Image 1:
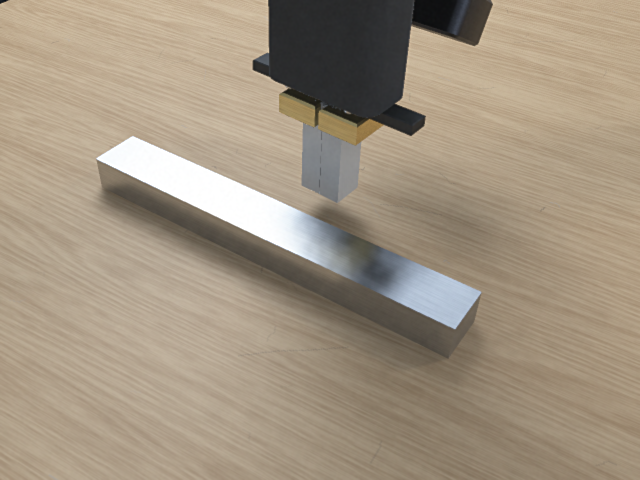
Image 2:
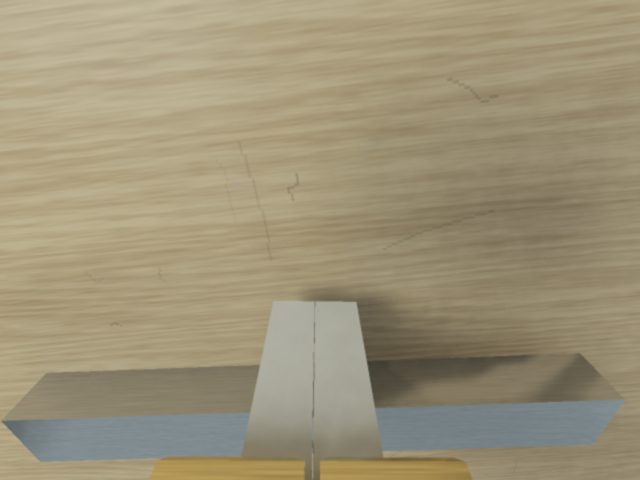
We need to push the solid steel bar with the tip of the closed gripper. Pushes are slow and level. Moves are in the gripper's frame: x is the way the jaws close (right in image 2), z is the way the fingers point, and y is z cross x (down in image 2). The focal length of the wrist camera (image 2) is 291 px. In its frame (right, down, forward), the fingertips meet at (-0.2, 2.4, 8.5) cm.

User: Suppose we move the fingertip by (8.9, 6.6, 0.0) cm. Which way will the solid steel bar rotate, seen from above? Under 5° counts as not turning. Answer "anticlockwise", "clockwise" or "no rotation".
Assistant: clockwise

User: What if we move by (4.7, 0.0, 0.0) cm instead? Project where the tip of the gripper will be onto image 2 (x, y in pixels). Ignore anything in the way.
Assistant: (474, 324)

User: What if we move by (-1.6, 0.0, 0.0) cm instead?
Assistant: (259, 321)

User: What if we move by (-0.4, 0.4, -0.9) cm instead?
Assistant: (297, 358)

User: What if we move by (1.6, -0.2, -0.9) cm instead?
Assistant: (374, 341)

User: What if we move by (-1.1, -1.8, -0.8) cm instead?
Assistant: (267, 289)

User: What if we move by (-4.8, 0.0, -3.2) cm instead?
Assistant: (64, 438)
